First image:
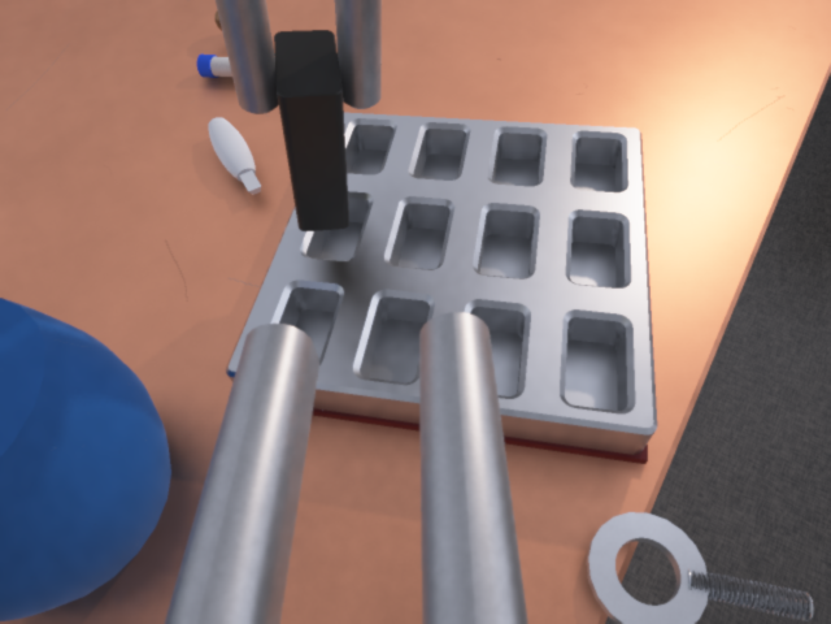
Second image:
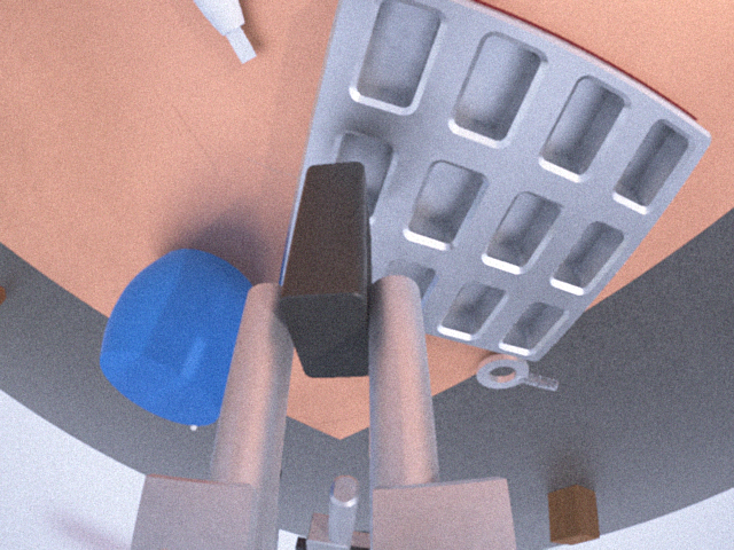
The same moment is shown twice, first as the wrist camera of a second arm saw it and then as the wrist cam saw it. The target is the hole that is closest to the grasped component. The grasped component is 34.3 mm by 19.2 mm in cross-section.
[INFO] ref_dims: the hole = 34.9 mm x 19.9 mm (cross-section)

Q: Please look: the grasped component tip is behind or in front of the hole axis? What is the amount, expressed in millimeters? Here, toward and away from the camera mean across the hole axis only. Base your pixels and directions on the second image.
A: Behind, 2 mm

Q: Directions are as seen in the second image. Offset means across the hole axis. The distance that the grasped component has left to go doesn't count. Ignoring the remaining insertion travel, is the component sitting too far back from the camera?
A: Yes.

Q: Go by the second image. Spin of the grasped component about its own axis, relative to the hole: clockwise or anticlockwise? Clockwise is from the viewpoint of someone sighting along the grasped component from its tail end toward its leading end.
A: Anticlockwise

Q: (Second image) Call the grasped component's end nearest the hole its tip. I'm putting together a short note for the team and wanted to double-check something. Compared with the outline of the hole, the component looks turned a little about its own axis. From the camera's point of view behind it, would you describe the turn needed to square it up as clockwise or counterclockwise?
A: Clockwise

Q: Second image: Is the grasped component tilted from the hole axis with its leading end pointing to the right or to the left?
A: Left

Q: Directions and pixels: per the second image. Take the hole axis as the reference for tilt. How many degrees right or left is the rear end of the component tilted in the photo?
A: 8° right.
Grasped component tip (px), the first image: (321, 198)
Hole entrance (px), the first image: (337, 224)
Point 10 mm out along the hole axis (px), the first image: (333, 206)
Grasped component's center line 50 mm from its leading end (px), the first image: (309, 85)
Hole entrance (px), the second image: (357, 181)
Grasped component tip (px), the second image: (340, 205)
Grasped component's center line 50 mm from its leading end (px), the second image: (332, 316)
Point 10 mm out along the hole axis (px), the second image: (353, 194)
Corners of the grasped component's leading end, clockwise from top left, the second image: (305, 165), (363, 160), (371, 241), (320, 244)
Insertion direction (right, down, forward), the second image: [0.13, -0.67, 0.73]
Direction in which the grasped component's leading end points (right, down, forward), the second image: [0.00, -0.70, 0.72]
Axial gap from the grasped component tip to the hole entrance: 16 mm
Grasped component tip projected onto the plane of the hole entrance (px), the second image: (348, 182)
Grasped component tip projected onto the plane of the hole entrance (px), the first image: (329, 226)

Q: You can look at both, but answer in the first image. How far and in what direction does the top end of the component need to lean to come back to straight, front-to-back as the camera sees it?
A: 3° away from the camera

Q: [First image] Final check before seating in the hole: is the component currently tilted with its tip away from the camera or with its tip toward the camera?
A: It is tilted with its tip 3° away from the camera.
